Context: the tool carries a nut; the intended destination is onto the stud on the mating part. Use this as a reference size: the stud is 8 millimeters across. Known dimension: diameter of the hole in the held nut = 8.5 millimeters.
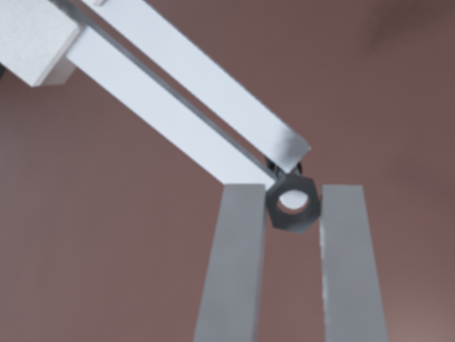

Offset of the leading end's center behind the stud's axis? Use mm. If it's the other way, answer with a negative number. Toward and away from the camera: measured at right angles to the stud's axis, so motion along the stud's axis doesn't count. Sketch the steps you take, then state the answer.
Leading end at (292, 198), stud at (294, 195)
Gap along the axis ≈ 7.1 mm
Pushed straight on, it lands at (289, 190)
Its miss has a component of 6.4 px toward the viewer
Scale that way ≈ 3.48 px/mm
Offset = 6.4 / 3.48 = 1.8 mm
Final answer: -1.8
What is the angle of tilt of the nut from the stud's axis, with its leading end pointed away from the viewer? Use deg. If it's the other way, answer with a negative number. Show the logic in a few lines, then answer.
Leading end at (292, 198)
10 mm back along its center line: (294, 211)
If it were straight, that would be at (297, 211)
The difference has a component of 0.7 px toward the viewer
At about 3.94 px/mm, that's 0.7 / 3.94 = 0.2 mm
Its back end leans asin(0.2 / 10) = 1° that way, so its leading end points away from the viewer
Final answer: 1
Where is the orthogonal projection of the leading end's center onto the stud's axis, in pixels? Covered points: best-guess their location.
(297, 204)
